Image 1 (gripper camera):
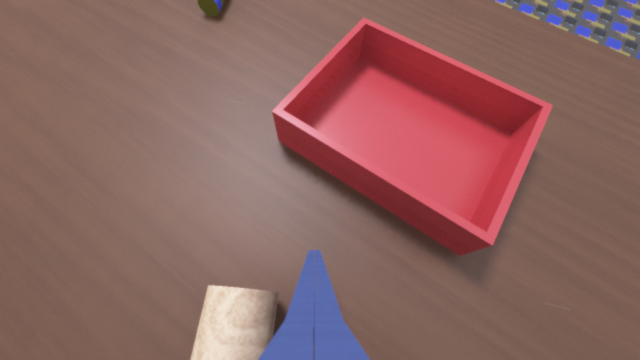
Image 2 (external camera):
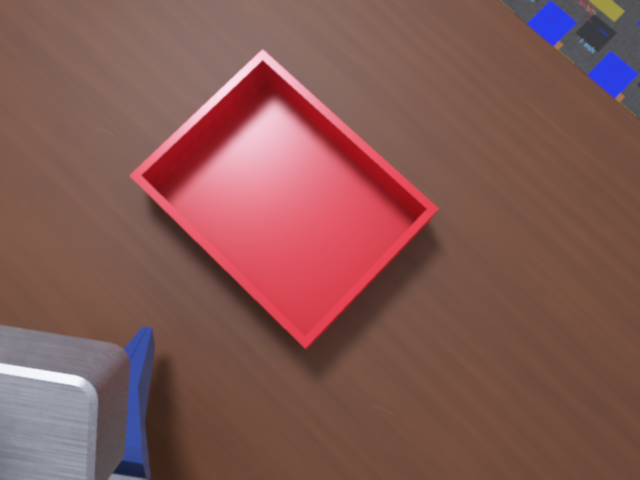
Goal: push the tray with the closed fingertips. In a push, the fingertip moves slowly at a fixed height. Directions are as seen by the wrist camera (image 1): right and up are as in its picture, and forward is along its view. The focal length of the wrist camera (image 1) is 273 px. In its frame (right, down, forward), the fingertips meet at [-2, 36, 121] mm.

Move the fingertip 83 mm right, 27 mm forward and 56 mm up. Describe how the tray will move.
It slides, and turns counterclockwise by about 35° (seen from above).

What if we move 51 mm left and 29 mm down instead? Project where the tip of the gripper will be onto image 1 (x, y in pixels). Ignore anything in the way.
[200, 326]
